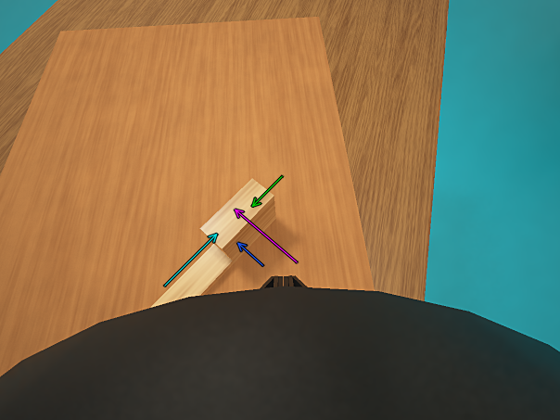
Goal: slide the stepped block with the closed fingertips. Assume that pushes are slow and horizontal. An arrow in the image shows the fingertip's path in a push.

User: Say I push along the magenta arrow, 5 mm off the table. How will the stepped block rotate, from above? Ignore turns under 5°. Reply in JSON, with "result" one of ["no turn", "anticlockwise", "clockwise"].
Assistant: {"result": "anticlockwise"}
